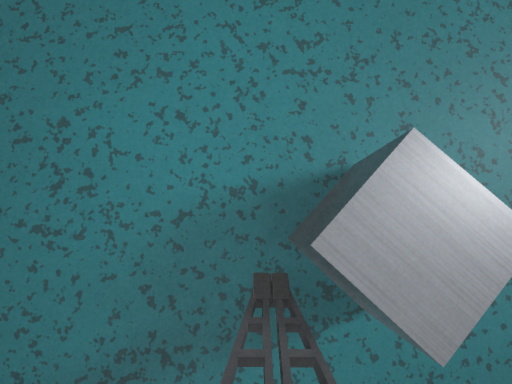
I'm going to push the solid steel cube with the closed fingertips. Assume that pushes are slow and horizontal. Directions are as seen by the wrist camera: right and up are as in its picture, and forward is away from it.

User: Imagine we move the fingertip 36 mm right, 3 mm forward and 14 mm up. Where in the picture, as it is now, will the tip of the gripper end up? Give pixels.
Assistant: (339, 248)

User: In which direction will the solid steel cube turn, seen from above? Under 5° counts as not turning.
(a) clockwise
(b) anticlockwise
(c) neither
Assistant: c
